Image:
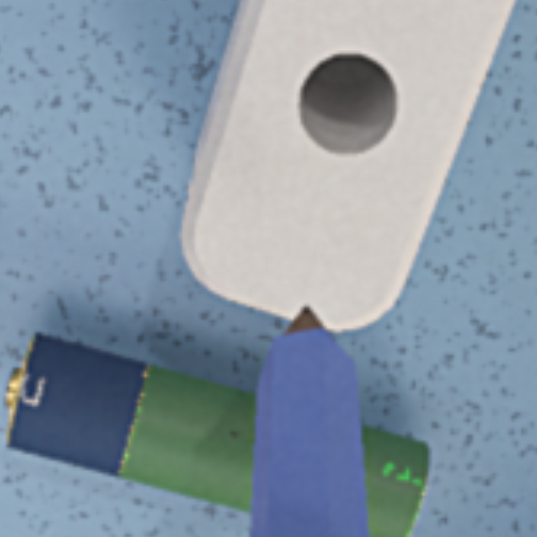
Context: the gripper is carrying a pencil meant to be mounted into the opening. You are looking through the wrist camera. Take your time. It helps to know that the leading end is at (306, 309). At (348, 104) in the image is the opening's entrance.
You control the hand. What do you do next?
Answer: Shift the pencil 4.9 mm to the right and 17.8 mm nearer to the camera. Then push it straight in.

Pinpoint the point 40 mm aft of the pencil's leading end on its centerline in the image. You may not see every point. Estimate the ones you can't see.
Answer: (307, 493)

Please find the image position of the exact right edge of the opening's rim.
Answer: (398, 101)

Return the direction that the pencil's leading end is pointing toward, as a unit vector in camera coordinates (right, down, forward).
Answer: [0.02, -0.55, 0.84]

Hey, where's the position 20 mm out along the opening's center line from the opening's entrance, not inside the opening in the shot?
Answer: (353, 163)

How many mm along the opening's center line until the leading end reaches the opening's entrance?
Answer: Unclear when looking along the axis: probably 0 to 17 mm. A side view would help.

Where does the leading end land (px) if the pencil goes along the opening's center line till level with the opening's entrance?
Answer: (306, 287)

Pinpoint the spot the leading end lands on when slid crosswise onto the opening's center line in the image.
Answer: (349, 121)
